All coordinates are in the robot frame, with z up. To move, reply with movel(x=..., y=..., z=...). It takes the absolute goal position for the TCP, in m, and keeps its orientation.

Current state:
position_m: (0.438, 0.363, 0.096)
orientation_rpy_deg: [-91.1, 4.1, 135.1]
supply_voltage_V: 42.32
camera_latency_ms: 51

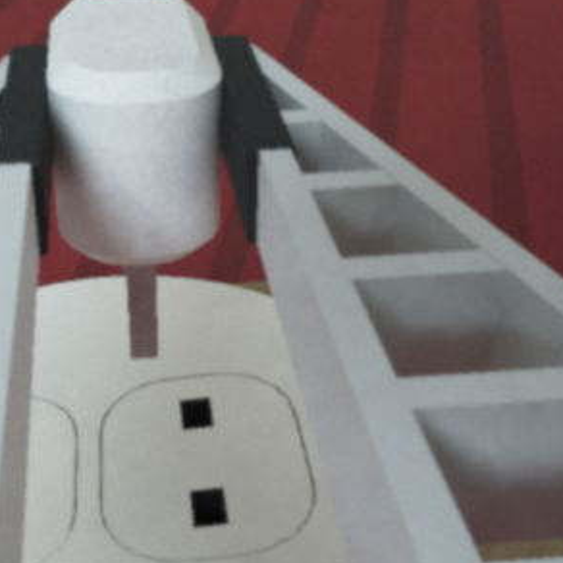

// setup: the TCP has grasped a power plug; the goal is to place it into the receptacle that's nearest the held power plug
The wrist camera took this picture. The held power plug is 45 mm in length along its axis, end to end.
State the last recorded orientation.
[-91.1, 4.1, 135.1]
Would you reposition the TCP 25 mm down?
movel(x=0.438, y=0.363, z=0.071)
